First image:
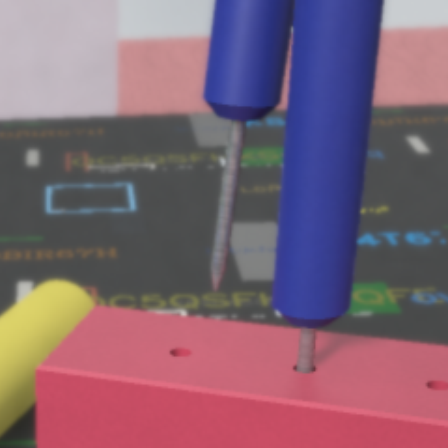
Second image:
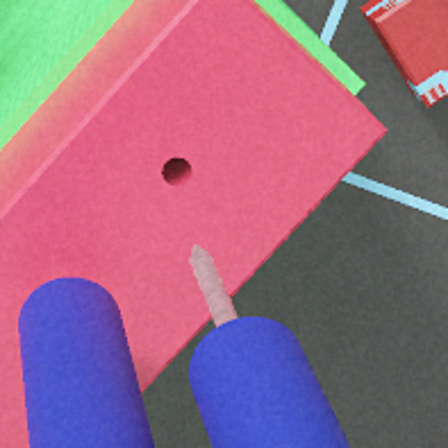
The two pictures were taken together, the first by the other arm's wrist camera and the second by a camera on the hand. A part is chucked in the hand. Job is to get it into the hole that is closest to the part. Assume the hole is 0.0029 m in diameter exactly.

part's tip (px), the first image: (215,290)
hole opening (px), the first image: (180,352)
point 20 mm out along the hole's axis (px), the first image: (186,204)
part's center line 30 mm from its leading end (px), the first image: (248,49)
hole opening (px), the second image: (176,171)
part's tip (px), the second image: (194,245)
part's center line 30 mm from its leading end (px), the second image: (262,405)
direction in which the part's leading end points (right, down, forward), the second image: [-0.26, -0.49, 0.83]
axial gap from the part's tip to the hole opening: 7.6 mm
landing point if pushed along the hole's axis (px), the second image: (184,221)
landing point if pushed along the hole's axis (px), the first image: (212,344)
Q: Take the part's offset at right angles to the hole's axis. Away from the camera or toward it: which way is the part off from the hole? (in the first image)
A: away
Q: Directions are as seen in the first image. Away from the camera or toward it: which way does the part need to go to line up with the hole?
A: toward
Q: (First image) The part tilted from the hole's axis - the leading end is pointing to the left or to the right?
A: left
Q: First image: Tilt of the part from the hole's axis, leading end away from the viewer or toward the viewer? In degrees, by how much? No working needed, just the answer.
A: toward, 6°
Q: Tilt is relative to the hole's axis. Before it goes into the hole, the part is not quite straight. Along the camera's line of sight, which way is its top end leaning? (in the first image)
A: Away from the camera
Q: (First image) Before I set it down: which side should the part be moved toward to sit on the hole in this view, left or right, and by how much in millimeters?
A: Left, 4.1 millimeters
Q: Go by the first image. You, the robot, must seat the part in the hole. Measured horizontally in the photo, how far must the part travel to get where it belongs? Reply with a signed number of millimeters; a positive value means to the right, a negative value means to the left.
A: -4.1 mm
